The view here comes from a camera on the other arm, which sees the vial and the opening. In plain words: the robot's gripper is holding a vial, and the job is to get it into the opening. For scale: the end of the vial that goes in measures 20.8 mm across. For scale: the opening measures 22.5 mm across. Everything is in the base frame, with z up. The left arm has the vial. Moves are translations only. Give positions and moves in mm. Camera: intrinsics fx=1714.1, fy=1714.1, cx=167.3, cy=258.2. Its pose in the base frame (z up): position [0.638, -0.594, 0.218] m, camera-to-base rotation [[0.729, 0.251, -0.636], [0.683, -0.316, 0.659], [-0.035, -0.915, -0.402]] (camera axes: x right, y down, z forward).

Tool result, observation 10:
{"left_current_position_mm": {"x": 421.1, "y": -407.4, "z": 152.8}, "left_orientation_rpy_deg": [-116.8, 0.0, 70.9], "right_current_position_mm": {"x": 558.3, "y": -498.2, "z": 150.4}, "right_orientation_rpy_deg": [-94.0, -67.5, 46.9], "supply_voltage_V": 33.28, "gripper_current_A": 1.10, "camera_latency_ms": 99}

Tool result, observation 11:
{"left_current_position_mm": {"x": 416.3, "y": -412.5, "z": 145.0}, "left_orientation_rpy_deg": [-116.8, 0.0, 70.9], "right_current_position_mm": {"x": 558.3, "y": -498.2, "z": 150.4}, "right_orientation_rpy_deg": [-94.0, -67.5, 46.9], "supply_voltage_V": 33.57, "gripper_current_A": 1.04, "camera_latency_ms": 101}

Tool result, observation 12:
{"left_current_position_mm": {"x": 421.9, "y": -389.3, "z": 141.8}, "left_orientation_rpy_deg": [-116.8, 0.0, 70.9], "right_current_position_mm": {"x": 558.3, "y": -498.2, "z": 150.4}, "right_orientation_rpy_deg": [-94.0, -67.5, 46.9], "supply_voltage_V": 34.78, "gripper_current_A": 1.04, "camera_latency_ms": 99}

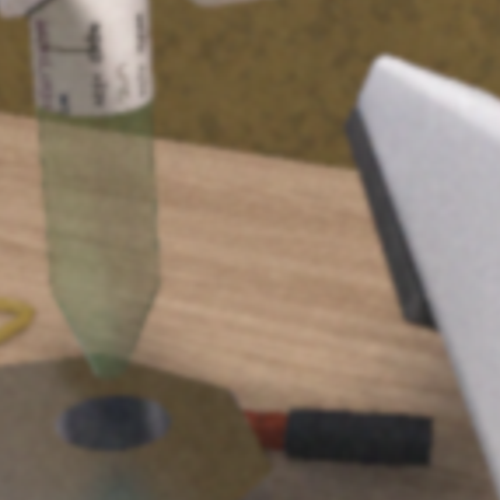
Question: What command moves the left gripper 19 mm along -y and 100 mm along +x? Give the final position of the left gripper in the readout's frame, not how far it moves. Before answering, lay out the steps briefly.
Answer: Now at {"x": 421.9, "y": -389.3, "z": 141.8}
Move by {"x": 100.0, "y": -19.0, "z": 0.0}
x: 421.9 + 100.0 = 521.9
y: -389.3 - 19.0 = -408.3
z: 141.8 + 0.0 = 141.8
Answer: {"x": 521.9, "y": -408.3, "z": 141.8}

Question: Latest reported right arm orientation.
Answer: [-94.0, -67.5, 46.9]
